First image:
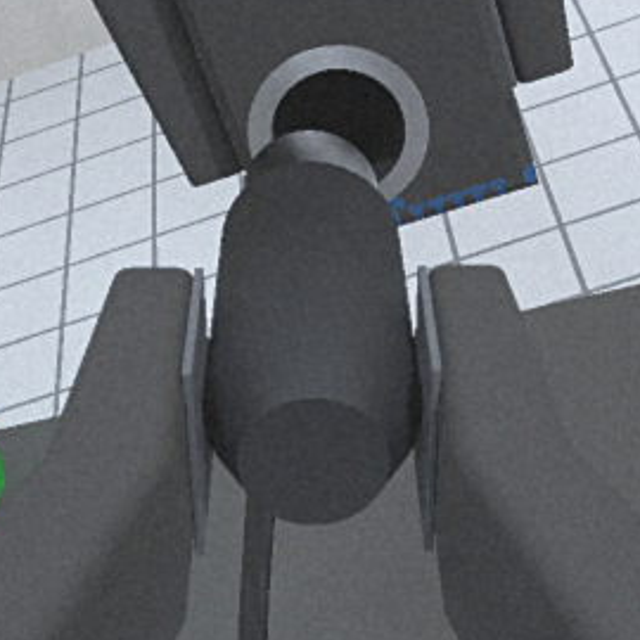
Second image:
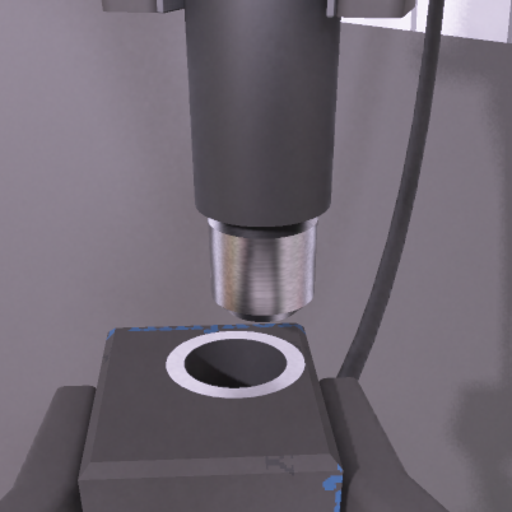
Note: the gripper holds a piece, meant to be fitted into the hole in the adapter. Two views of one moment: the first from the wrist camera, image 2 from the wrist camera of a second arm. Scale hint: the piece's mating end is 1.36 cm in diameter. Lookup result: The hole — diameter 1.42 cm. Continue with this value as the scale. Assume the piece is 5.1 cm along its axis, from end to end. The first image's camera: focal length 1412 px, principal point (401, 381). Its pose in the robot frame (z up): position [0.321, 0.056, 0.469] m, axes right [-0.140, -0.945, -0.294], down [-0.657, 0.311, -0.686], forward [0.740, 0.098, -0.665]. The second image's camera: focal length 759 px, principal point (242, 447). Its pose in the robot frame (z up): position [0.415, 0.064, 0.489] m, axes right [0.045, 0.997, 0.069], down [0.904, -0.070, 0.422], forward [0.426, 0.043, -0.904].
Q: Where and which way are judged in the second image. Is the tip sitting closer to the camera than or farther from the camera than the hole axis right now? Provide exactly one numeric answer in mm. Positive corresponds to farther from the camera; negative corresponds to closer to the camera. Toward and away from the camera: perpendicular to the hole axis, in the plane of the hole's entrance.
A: 2
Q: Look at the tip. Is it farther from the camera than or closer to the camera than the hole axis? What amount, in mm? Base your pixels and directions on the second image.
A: Farther, 2 mm
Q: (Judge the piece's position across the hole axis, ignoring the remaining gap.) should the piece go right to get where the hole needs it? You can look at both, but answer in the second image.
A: no
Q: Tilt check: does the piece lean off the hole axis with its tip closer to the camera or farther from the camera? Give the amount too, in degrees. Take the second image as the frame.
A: Farther, 2°
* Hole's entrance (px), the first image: (338, 133)
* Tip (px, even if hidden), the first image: (309, 187)
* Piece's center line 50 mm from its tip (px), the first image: (313, 458)
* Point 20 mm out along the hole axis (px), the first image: (343, 216)
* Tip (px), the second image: (262, 305)
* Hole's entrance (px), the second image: (235, 362)
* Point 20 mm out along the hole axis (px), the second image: (233, 218)
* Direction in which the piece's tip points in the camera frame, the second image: [0.02, 0.80, 0.60]
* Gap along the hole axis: 8 mm
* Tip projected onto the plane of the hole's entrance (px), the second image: (262, 356)
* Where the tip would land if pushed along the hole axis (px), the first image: (309, 157)
